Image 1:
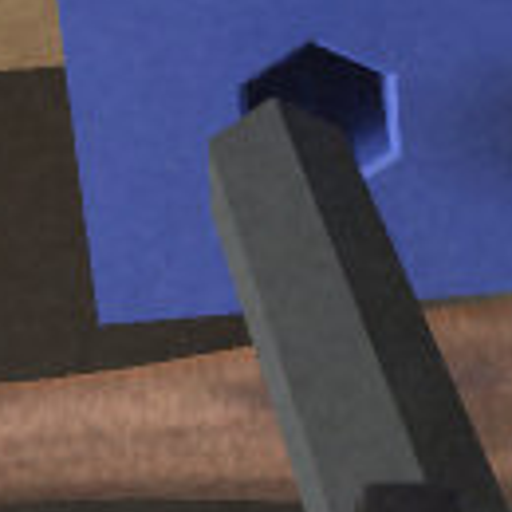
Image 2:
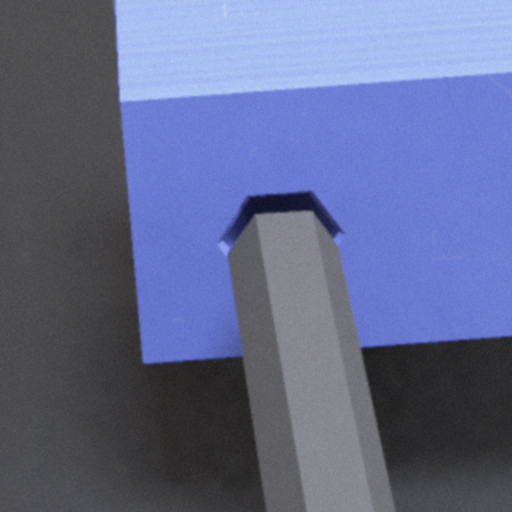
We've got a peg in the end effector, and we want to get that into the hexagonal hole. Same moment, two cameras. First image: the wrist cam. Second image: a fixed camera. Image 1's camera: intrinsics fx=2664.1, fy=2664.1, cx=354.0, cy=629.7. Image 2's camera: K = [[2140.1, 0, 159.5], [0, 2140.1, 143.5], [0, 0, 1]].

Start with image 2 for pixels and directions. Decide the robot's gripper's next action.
Swing the peg's rear end 7° towards the camera, pivoting on its tip. Roll it 3° counterclockwise, as seen from its rear end. Move the peg 3.6 mm away from the camera. Then slide it straight in.
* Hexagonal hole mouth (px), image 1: (319, 122)
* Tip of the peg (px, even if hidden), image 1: (275, 166)
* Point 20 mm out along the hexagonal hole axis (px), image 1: (333, 247)
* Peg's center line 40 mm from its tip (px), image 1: (374, 431)
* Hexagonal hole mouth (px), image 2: (281, 239)
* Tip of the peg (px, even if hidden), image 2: (281, 244)
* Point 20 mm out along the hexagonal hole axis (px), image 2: (299, 357)
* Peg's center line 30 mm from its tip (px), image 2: (322, 463)
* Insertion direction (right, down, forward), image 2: [-0.04, -0.53, 0.85]
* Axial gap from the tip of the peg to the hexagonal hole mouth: 6.0 mm
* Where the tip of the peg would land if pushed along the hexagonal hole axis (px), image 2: (276, 211)
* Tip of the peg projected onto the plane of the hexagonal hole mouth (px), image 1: (272, 130)
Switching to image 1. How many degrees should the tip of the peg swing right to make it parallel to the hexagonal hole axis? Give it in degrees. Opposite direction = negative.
7
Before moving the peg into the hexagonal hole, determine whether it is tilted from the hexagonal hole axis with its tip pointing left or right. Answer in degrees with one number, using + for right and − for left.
-7
